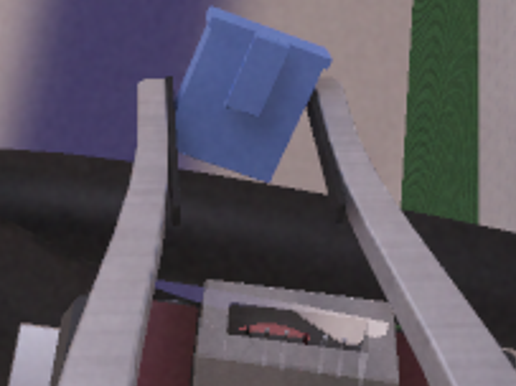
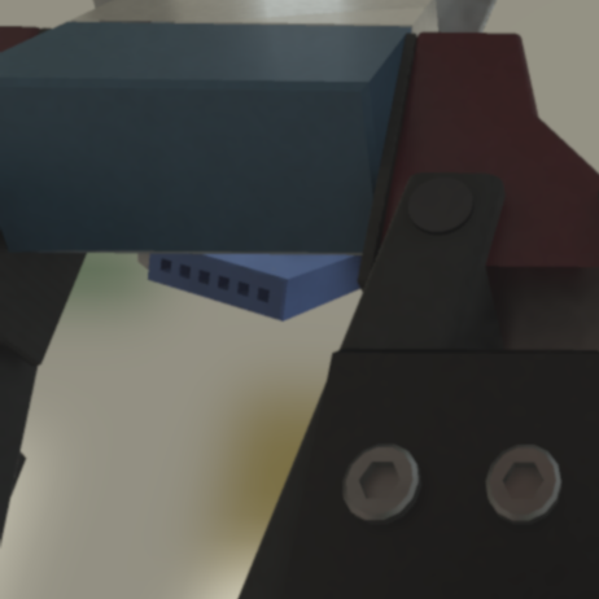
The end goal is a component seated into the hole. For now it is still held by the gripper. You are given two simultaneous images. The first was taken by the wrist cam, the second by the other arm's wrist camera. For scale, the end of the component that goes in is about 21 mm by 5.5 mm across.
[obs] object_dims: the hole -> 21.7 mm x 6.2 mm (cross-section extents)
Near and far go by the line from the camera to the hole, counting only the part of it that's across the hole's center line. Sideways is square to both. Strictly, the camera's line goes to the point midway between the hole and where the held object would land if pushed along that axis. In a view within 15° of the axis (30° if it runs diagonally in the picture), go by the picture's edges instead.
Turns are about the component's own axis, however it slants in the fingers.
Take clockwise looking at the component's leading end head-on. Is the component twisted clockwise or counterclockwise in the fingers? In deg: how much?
counterclockwise, 1 degree
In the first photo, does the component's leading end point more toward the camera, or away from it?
away
